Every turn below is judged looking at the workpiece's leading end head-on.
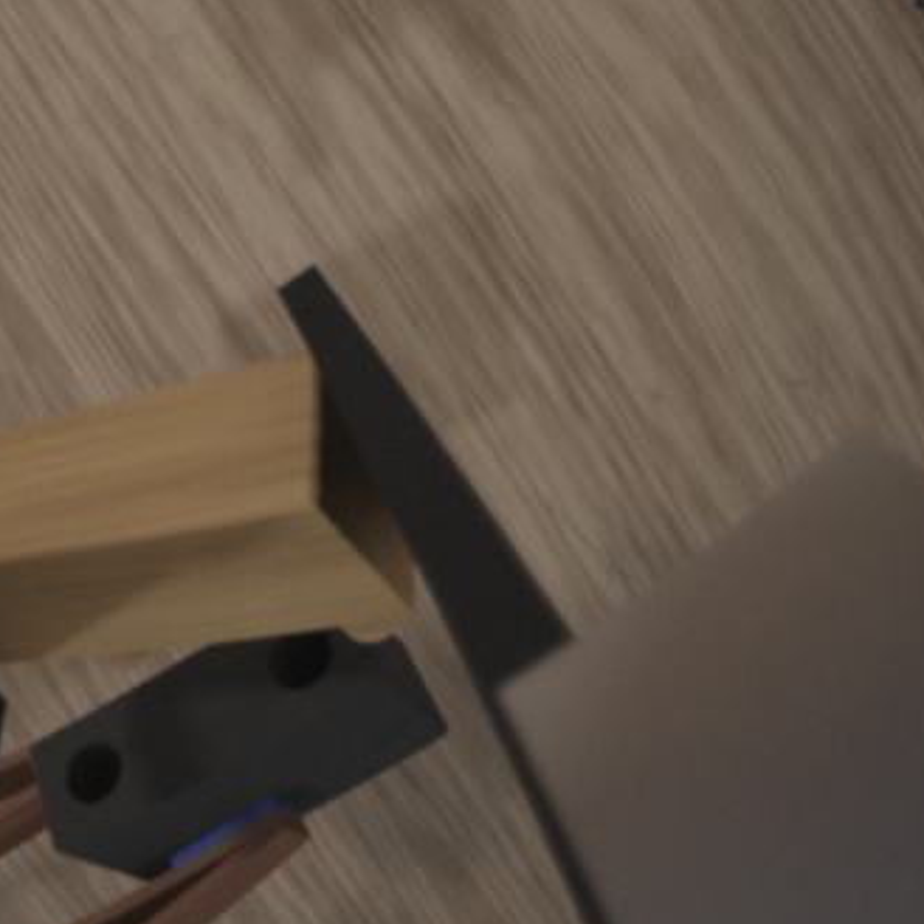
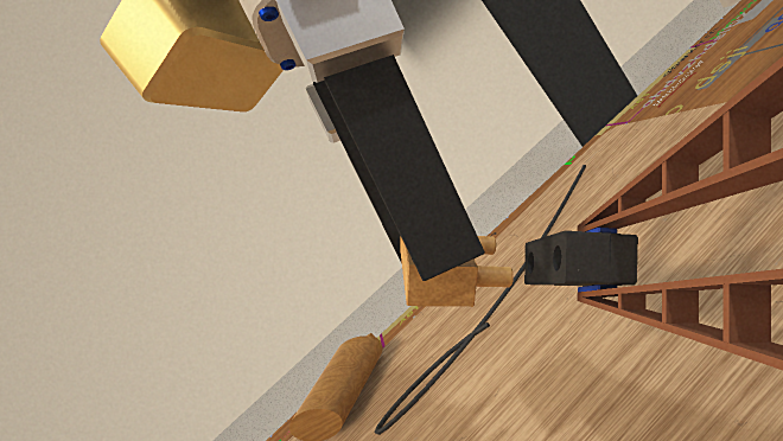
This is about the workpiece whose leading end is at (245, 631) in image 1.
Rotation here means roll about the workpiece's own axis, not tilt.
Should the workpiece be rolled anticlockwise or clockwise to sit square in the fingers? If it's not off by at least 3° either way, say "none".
clockwise
